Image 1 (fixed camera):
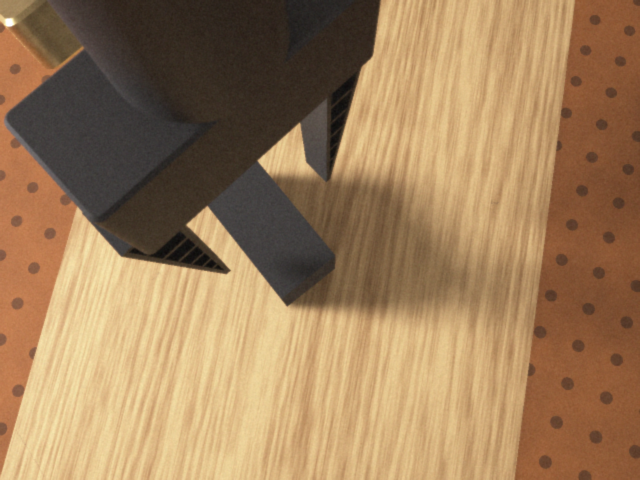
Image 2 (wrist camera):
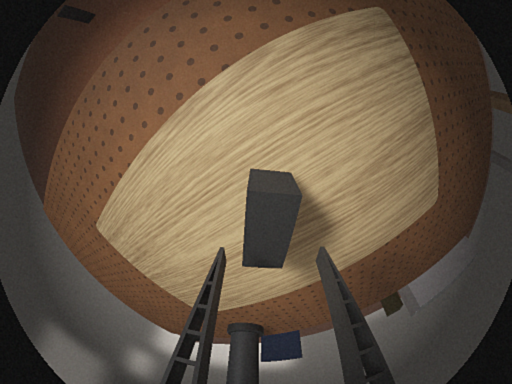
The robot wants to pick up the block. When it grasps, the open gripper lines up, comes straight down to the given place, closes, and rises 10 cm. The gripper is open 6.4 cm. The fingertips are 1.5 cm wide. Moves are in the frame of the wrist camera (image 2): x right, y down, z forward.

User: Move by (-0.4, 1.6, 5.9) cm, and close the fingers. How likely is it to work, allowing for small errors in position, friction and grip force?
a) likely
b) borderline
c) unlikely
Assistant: b
